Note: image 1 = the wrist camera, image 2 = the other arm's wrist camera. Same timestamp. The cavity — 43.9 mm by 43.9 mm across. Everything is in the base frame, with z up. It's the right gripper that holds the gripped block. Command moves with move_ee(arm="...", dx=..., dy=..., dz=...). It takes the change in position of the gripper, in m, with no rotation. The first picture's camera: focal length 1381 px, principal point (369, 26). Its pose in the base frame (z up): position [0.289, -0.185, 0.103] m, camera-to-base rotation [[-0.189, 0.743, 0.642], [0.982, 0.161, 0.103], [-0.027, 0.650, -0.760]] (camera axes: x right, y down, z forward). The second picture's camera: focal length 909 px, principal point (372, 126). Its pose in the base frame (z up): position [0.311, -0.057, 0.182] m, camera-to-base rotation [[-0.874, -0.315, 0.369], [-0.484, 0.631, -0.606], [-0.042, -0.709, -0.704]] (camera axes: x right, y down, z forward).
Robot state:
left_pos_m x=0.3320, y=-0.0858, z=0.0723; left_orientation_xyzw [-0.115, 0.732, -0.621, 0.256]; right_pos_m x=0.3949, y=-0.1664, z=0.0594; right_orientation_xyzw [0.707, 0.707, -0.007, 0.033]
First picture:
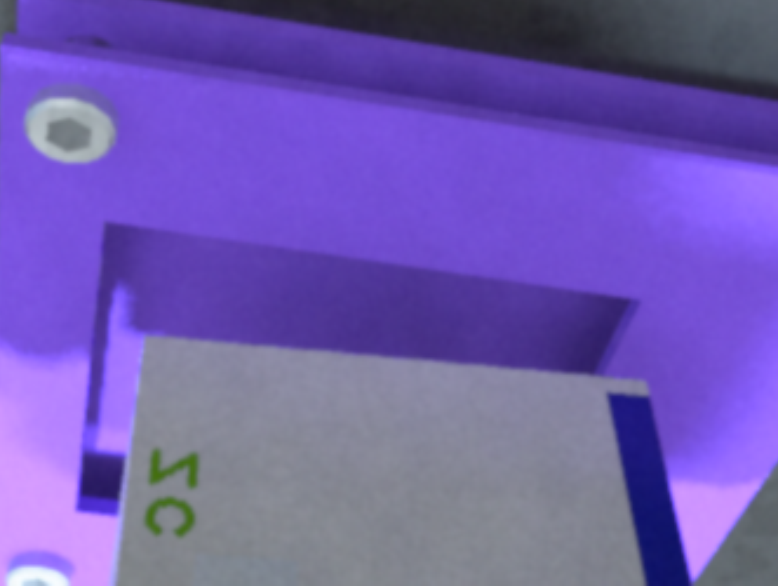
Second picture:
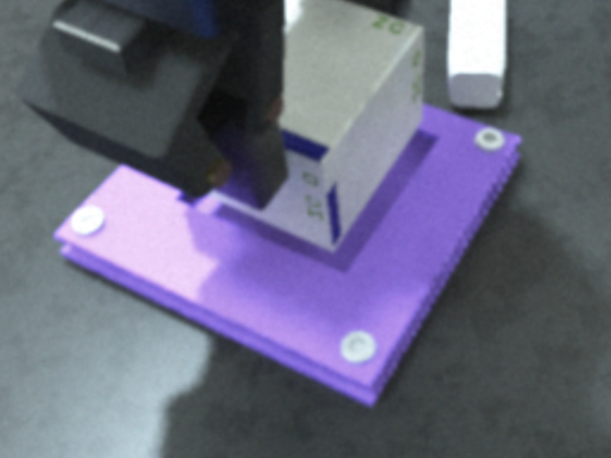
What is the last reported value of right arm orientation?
[0.707, 0.707, -0.007, 0.033]

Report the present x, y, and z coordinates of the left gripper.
x=0.3320, y=-0.0858, z=0.0723

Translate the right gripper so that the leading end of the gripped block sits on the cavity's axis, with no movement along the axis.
move_ee(arm="right", dx=-0.0001, dy=-0.0024, dz=0.0000)
